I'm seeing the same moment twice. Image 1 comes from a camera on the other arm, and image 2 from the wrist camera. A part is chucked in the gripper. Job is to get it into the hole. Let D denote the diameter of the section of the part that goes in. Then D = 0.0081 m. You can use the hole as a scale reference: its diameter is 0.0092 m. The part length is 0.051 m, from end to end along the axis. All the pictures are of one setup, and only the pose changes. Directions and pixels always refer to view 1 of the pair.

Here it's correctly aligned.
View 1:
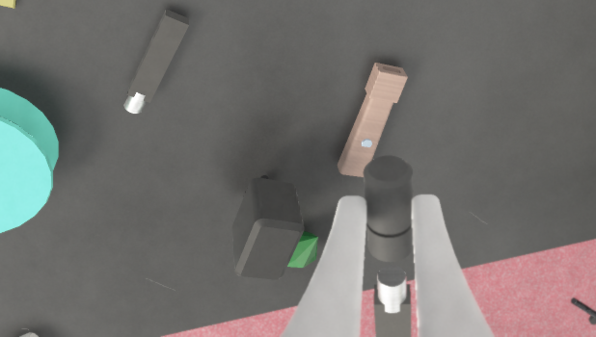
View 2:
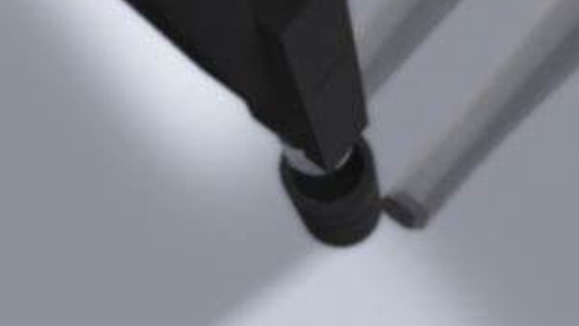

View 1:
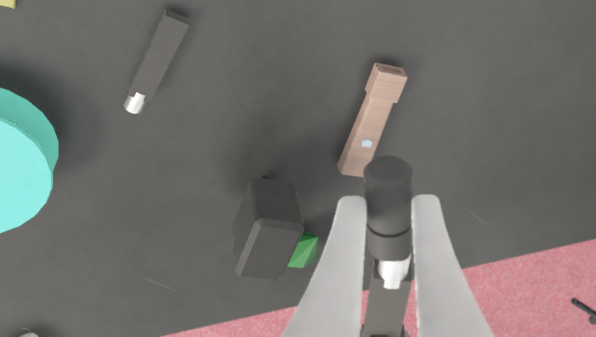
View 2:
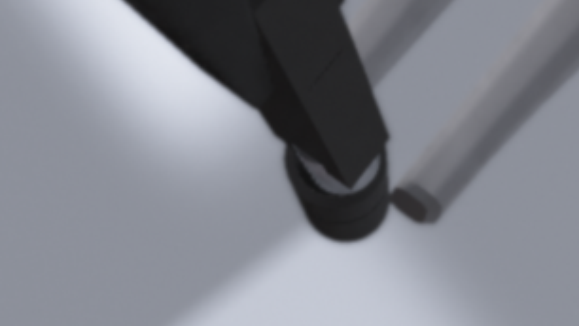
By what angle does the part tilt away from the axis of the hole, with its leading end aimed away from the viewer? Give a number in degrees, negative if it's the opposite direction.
0
